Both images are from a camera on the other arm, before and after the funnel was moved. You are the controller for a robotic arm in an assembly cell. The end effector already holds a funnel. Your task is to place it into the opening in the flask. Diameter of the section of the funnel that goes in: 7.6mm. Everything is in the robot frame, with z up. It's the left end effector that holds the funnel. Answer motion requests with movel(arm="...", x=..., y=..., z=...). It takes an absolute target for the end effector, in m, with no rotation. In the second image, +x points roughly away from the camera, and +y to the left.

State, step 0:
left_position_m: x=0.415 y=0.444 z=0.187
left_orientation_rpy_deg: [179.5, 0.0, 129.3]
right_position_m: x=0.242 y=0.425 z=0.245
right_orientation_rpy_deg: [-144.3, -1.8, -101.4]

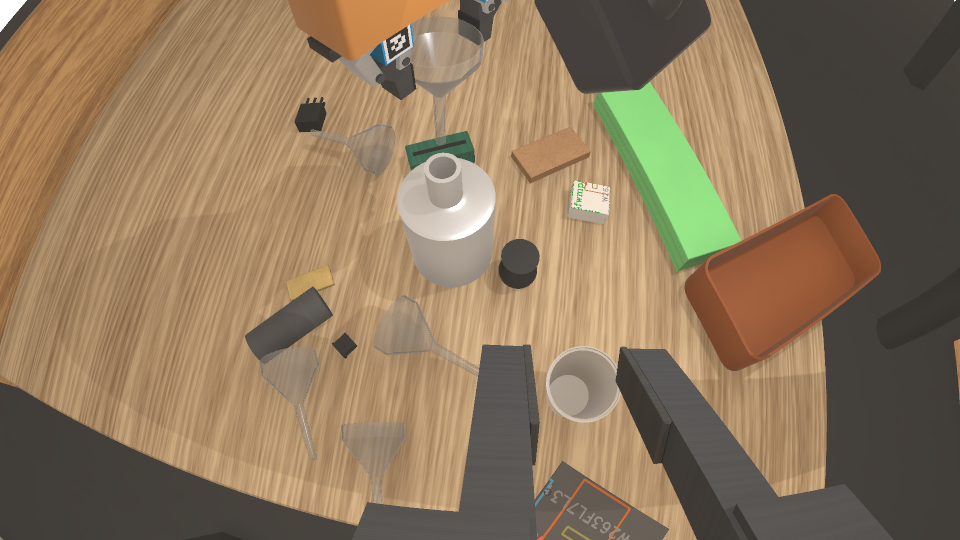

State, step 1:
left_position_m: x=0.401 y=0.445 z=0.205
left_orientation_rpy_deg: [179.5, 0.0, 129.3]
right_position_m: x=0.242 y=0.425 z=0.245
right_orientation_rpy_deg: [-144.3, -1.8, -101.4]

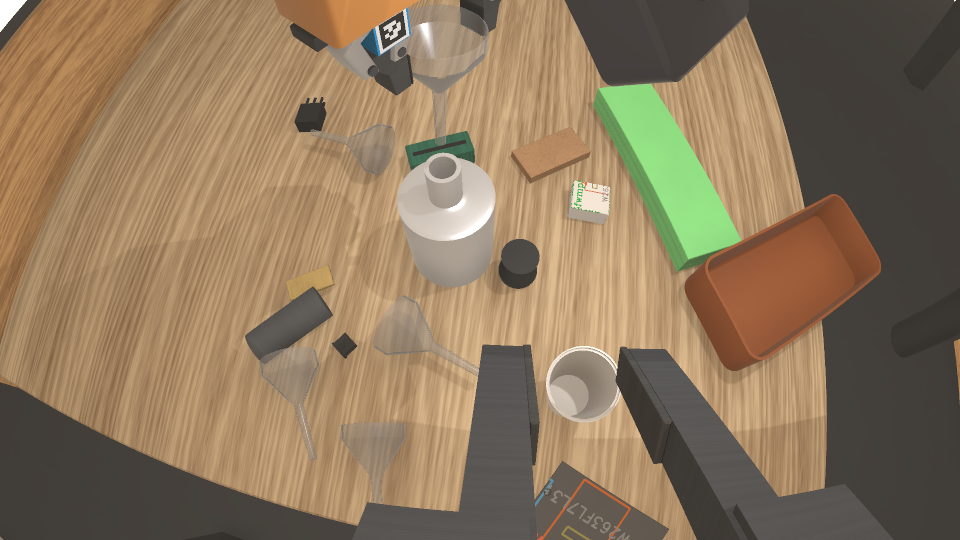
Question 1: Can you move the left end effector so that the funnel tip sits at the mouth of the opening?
movel(arm="left", x=0.396, y=0.446, z=0.185)
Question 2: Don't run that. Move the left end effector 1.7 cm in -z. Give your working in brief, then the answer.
Now at x=0.401 y=0.445 z=0.205
Move by x=0.000 y=0.000 z=-0.017
x: 0.401 + 0.000 = 0.401
y: 0.445 + 0.000 = 0.445
z: 0.205 - 0.017 = 0.188
Answer: movel(arm="left", x=0.401, y=0.445, z=0.188)
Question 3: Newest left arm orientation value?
[179.5, 0.0, 129.3]
